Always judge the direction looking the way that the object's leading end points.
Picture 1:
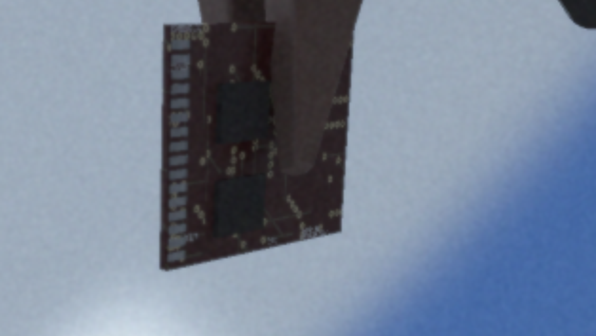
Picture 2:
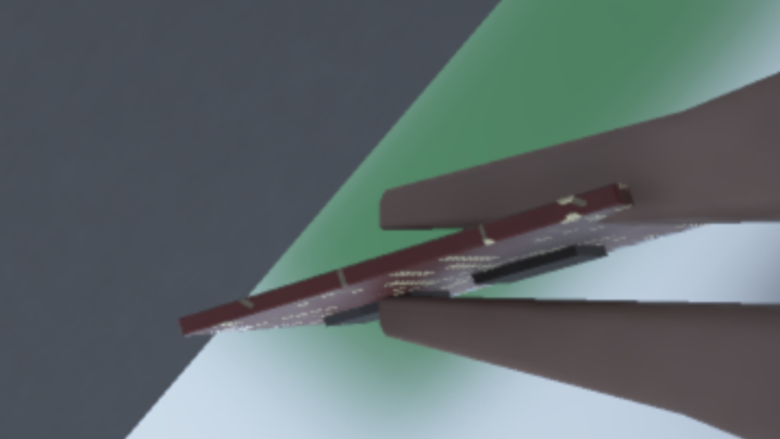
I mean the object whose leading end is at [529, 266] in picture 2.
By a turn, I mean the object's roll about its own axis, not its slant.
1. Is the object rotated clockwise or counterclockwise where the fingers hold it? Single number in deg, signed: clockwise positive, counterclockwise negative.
-17.9
